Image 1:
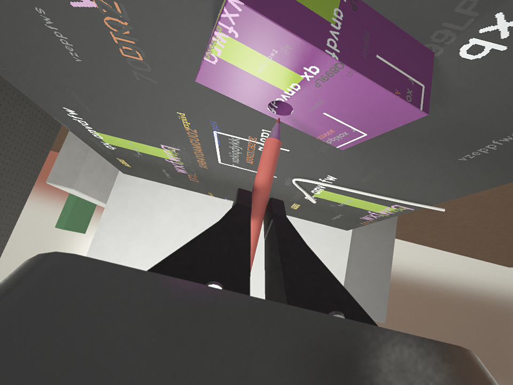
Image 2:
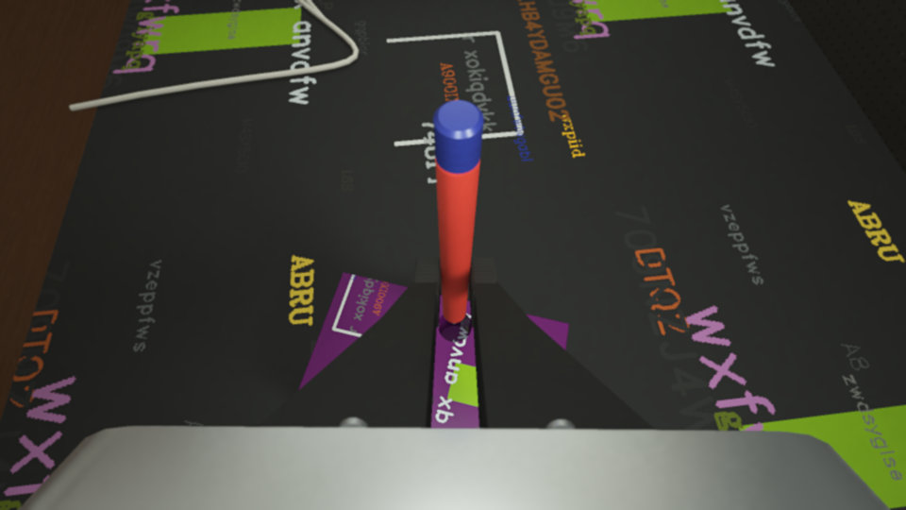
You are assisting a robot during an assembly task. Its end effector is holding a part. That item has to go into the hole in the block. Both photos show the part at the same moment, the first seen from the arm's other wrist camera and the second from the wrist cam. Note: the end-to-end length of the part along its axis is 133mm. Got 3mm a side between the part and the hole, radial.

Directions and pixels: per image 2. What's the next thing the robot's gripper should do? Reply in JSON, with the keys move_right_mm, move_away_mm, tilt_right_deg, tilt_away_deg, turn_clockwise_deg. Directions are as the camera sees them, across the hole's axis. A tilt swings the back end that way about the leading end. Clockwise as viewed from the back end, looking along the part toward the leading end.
{"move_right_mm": 0.4, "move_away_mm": 1.1, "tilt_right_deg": 0, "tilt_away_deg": 0, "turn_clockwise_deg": 0}
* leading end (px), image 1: x=279, y=118
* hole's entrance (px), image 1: x=280, y=108
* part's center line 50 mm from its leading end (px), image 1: x=260, y=195
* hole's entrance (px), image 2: x=454, y=325
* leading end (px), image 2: x=454, y=323
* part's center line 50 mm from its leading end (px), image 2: x=455, y=280
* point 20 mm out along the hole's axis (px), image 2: x=455, y=311
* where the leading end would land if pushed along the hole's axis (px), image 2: x=453, y=327
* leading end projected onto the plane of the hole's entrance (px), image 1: x=281, y=107
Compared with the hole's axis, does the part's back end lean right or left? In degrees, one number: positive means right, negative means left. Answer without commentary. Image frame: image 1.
0
